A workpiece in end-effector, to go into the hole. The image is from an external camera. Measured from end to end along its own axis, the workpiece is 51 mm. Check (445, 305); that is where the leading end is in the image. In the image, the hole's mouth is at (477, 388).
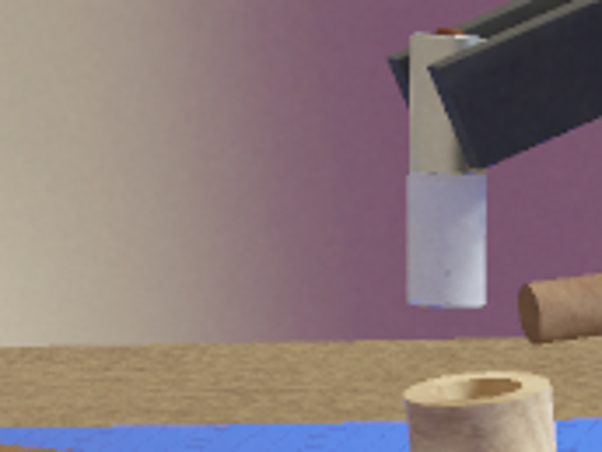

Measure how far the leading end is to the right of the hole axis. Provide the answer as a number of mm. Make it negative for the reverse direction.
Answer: -4.2
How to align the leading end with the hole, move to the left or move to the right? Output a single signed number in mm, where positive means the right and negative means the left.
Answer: +4.2
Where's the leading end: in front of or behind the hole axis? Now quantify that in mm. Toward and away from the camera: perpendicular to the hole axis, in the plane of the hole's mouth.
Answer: Unclear from this view: probably between 2.0 mm in front and 11.0 mm behind. I'd look again from closer, or from another side.
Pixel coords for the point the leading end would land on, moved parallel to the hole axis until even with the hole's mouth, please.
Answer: (454, 387)
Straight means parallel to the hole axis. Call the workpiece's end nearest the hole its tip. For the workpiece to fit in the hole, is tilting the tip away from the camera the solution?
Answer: Yes
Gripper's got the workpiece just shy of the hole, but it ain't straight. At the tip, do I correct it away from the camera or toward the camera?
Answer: Away
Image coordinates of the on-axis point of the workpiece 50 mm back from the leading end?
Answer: (449, 36)
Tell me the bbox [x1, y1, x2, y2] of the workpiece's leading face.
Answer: [407, 302, 484, 308]
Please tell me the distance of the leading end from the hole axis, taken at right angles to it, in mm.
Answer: 4.9 mm
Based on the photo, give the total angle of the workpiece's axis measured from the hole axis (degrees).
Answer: 9 deg
